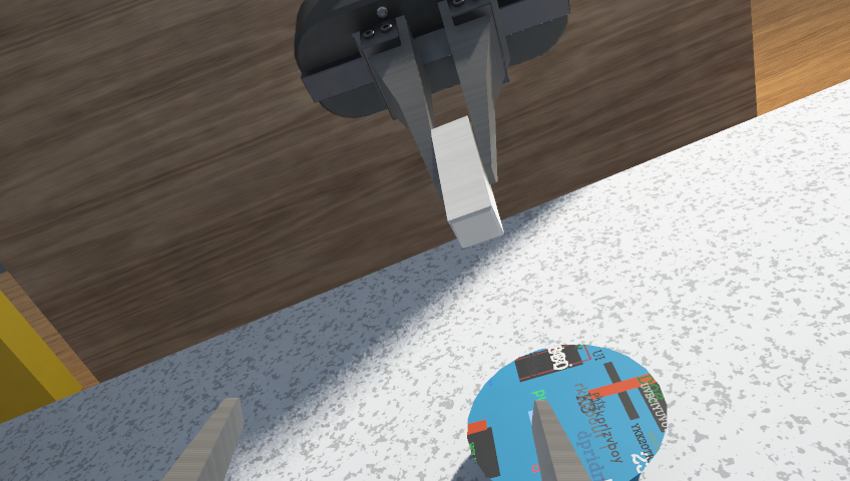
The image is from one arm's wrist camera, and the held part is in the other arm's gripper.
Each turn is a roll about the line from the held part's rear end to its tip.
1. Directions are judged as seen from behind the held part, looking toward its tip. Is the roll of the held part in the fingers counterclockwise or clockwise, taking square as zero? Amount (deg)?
4° clockwise
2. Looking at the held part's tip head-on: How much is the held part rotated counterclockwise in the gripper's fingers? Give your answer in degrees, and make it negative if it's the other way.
4
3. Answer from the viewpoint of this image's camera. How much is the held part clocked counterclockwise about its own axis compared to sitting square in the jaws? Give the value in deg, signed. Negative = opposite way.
4
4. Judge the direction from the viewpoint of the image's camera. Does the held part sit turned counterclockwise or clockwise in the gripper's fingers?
counterclockwise
